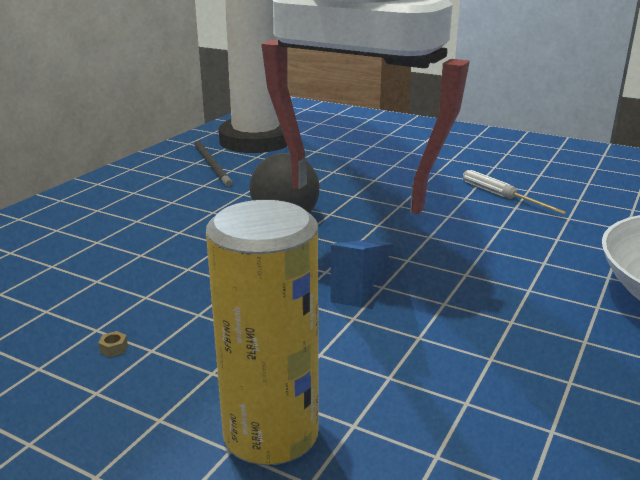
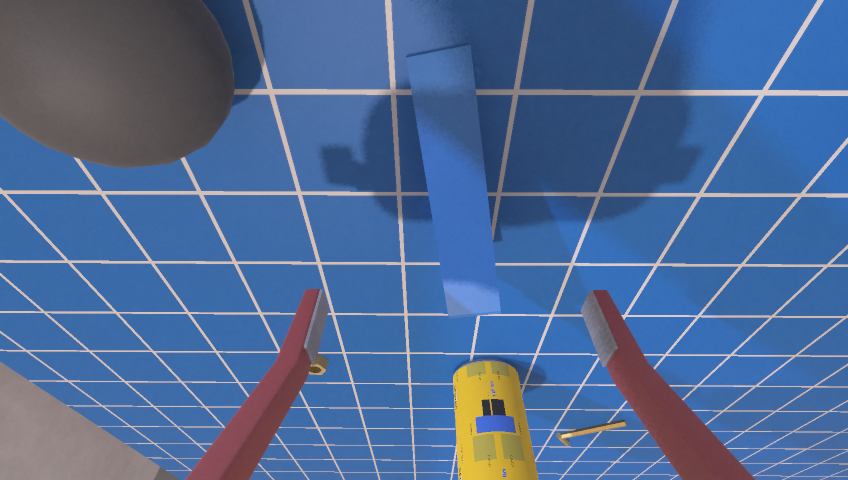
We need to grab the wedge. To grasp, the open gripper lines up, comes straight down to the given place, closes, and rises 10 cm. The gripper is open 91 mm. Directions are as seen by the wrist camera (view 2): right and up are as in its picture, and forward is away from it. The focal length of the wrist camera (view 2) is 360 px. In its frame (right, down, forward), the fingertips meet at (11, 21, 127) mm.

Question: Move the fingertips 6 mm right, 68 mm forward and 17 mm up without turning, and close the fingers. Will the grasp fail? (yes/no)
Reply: no

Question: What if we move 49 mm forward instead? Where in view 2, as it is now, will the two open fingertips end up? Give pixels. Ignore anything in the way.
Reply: (353, 282) and (539, 283)

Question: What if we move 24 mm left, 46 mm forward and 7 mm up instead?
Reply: (301, 269) and (491, 269)

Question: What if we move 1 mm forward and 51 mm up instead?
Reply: (327, 154) and (583, 154)

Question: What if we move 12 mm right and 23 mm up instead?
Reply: (360, 235) and (619, 235)
